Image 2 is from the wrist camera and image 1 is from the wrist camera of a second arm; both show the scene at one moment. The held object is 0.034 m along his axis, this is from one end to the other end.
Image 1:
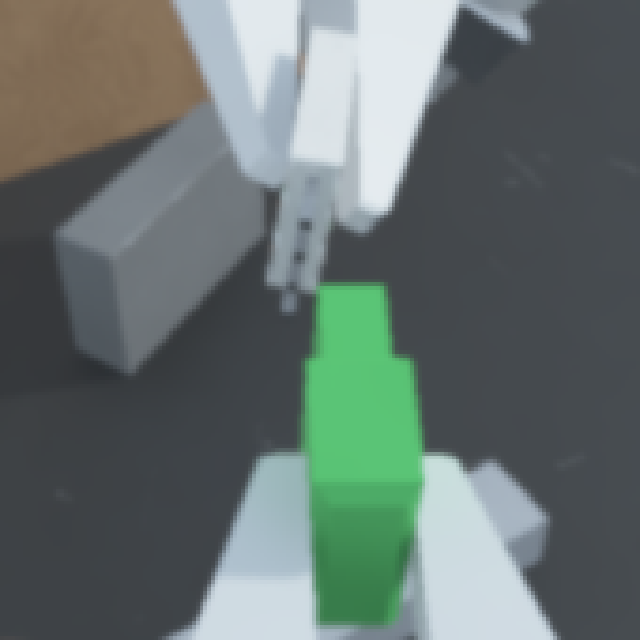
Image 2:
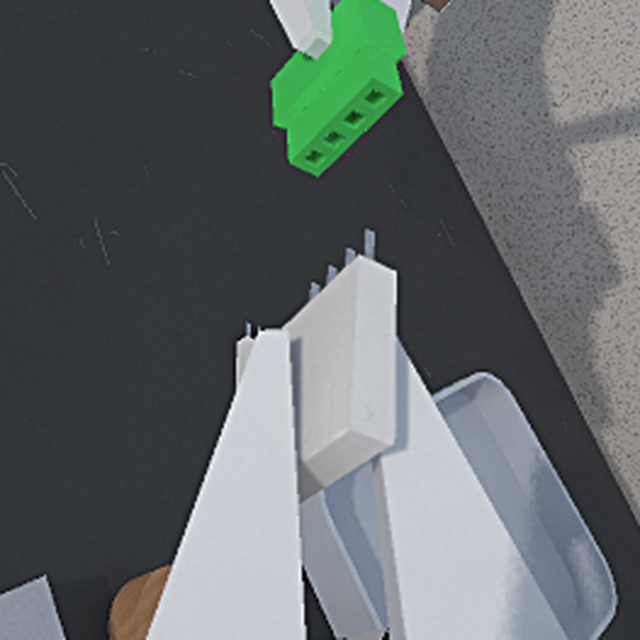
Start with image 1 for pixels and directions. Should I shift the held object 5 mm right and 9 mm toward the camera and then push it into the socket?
No. Swing the held object's tail end 8° left and 4° toward the camera, pivoting on its tip. Turn it 6° clockwise, as seen from its tail end. Then make that move, and push it straight in.
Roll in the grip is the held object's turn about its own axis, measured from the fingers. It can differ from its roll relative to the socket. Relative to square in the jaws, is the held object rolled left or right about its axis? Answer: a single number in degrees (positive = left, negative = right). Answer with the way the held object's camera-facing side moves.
+29
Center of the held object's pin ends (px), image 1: [295, 272]
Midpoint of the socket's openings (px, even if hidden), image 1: [344, 355]
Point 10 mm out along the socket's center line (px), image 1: [338, 280]
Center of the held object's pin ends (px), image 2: [339, 260]
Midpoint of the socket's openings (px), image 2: [343, 130]
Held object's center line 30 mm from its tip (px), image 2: [326, 437]
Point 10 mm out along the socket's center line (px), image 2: [350, 173]
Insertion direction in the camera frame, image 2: [0.00, -0.73, 0.69]
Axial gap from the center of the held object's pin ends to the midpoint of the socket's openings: 19 mm
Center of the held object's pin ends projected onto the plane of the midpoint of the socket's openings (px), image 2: [328, 173]
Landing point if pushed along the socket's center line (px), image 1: [301, 407]
